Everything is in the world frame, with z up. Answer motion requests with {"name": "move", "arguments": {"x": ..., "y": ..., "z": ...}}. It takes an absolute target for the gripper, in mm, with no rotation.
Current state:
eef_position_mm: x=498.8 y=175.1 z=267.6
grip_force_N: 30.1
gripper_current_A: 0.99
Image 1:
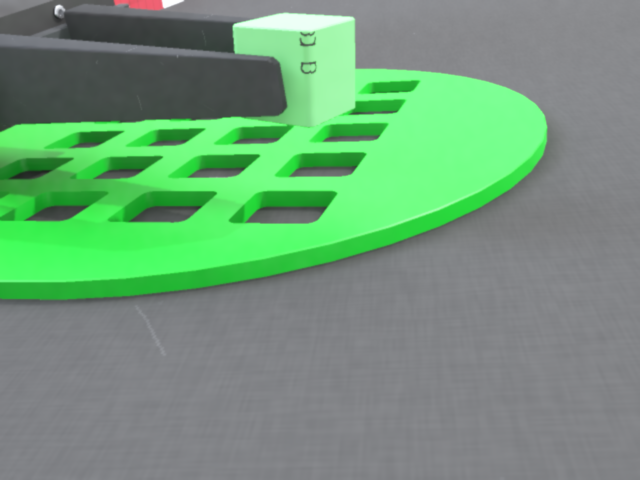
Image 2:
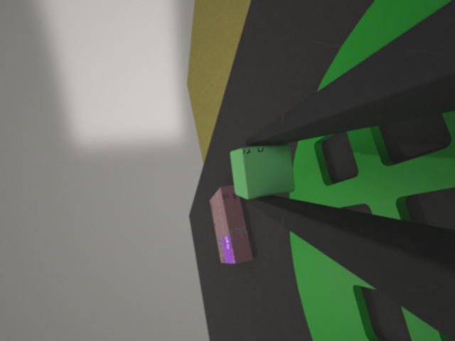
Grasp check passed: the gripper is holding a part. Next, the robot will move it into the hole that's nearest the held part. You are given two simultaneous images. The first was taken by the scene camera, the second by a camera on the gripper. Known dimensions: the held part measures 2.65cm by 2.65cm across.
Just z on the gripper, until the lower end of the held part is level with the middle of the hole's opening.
{"name": "move", "arguments": {"x": 498.8, "y": 175.1, "z": 237.5}}
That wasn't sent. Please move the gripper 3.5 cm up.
{"name": "move", "arguments": {"x": 498.8, "y": 175.1, "z": 302.6}}
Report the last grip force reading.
30.1 N
